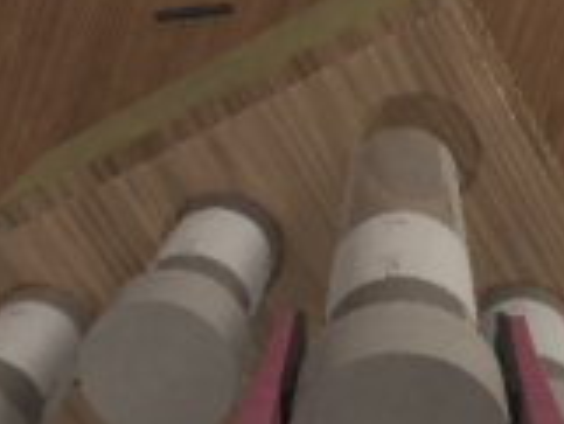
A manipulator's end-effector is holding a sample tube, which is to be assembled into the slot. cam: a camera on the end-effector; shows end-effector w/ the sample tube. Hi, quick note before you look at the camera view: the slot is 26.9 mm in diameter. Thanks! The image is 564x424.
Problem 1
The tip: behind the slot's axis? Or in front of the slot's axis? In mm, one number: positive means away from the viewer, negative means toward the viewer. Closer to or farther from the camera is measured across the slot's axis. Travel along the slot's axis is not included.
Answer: 5
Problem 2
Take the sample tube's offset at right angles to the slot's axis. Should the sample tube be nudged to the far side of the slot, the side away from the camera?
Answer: No
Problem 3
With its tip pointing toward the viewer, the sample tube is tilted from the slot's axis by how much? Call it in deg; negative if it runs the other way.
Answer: 1
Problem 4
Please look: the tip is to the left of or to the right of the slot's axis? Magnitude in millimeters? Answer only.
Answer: 3 mm left
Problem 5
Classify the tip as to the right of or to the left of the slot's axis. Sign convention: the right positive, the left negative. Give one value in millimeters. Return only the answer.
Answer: -3
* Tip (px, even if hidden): (402,176)
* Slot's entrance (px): (416,153)
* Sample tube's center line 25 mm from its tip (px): (401,226)
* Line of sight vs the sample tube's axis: 24°
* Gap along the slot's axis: 4 mm
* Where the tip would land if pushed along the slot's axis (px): (403,170)
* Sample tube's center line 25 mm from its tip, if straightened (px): (396,224)
